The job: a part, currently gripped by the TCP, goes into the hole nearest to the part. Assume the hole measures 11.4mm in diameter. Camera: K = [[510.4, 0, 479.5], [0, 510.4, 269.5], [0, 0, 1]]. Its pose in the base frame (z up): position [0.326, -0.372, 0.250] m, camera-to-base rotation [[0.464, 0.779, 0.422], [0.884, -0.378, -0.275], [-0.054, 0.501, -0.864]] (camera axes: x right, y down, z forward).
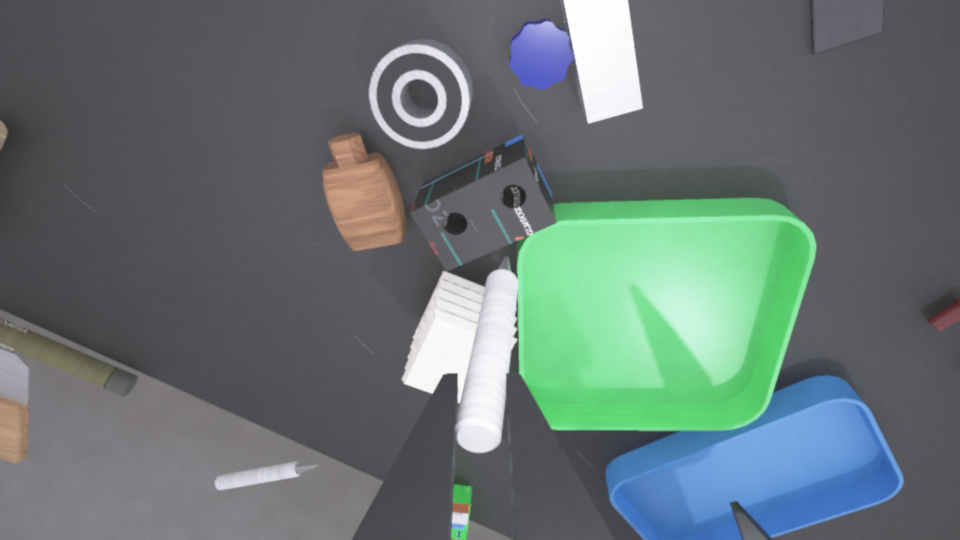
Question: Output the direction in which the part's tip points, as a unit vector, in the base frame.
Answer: [0.04, 0.05, -1.00]

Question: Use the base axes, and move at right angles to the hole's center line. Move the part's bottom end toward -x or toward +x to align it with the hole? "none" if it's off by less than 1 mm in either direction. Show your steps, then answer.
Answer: Move to the right ≈ 2.6 mm, along [0.44, 0.90, 0.00]
Move further from the camera ≈ -4.3 mm, along [0.90, -0.44, 0.00]
x: 2.6 × 0.44 + -4.3 × 0.9 = -2.7 mm
=> -x

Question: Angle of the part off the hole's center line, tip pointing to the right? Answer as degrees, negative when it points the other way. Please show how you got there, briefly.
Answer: Tip at (506, 258)
50 mm back along its center line: (492, 340)
If it were straight, that would be at (504, 343)
The difference has a component of 12.0 px to the left
At about 3.56 px/mm, that's 12.0 / 3.56 = 3.4 mm
Its rear end leans asin(3.4 / 50) = 4° that way, so its tip points to the right
=> 4

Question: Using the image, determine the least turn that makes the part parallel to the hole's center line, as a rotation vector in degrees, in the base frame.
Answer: [-3, 3, 0]

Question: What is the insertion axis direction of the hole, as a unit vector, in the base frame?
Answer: [0.00, 0.00, -1.00]

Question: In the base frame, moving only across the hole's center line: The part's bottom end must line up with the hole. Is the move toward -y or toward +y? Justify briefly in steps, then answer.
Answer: Move to the right ≈ 2.6 mm, along [0.44, 0.90, 0.00]
Move further from the camera ≈ -4.3 mm, along [0.90, -0.44, 0.00]
y: 2.6 × 0.9 + -4.3 × -0.44 = 4.2 mm
=> +y

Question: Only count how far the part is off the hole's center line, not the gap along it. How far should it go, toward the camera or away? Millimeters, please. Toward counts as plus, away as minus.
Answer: +4.3 mm

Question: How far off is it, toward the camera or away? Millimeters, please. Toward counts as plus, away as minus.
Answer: -4.3 mm

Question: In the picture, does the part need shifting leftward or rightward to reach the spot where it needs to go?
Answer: It needs shifting rightward.

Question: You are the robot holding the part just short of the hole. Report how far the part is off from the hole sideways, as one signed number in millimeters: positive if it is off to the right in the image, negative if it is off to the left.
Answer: -2.6 mm
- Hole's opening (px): (513, 196)
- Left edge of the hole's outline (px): (500, 196)
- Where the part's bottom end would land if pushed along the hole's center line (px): (507, 205)
